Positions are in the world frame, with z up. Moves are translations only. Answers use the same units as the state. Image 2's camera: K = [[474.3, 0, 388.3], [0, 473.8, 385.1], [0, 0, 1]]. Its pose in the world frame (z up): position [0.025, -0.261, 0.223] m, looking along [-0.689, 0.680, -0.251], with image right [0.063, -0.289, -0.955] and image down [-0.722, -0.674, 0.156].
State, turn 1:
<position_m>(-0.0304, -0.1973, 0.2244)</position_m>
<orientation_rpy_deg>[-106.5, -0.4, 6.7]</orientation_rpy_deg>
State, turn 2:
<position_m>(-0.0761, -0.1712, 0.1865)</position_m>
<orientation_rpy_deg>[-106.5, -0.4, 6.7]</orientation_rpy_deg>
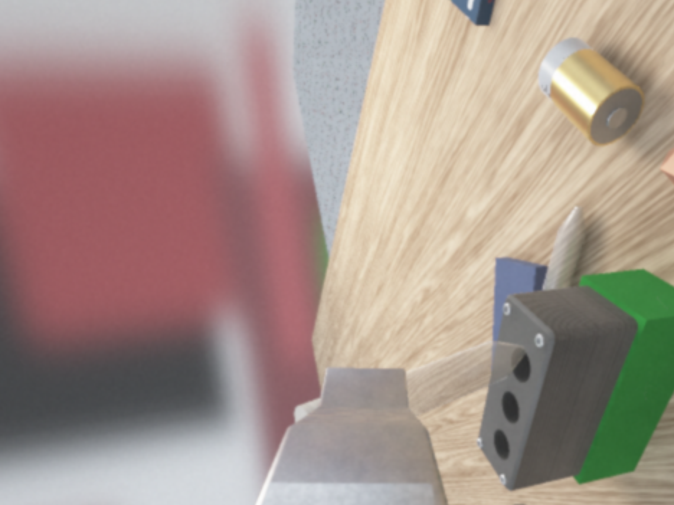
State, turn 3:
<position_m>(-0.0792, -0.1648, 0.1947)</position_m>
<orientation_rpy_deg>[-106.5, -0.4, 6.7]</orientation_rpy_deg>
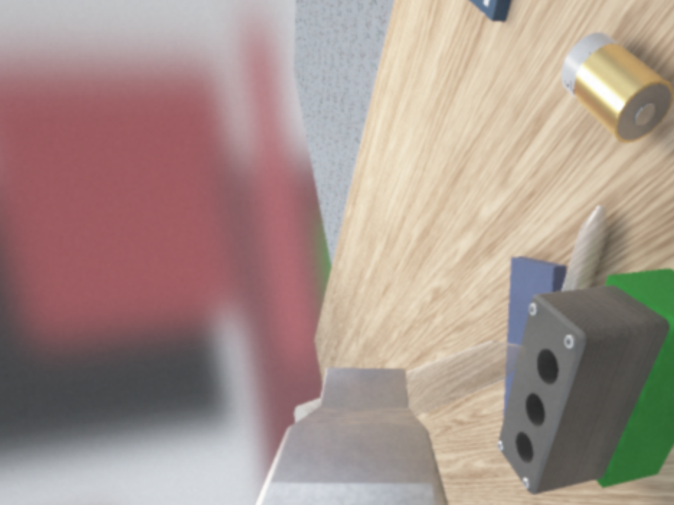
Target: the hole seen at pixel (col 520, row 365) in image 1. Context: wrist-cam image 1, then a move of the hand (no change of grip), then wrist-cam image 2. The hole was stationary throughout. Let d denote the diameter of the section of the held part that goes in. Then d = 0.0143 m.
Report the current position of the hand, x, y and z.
(-0.0792, -0.1648, 0.1947)
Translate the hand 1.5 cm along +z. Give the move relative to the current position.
(0.0000, 0.0000, 0.0150)
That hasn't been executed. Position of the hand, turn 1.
(-0.0304, -0.1973, 0.2244)
